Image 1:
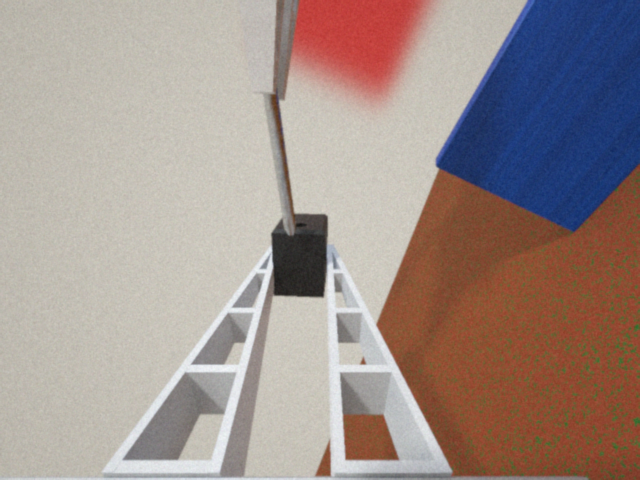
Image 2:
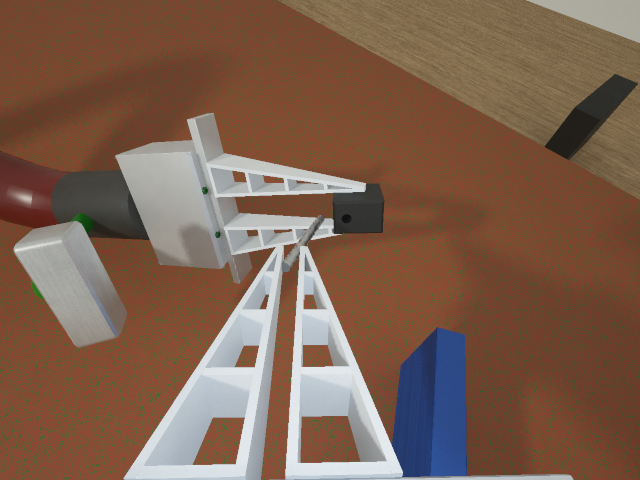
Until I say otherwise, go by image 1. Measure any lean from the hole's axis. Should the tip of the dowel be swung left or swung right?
It should be swung left.
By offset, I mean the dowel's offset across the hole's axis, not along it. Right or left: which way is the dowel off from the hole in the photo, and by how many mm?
Left, 4 mm
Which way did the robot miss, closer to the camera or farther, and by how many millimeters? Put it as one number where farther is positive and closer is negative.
-15 mm
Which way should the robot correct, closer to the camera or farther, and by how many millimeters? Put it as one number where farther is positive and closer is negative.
+15 mm
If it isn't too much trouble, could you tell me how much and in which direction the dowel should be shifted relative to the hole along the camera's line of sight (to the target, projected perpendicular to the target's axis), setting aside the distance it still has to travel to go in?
15 mm away from the camera
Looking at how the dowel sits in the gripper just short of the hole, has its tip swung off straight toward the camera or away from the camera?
Its tip has swung 11° away from the camera.
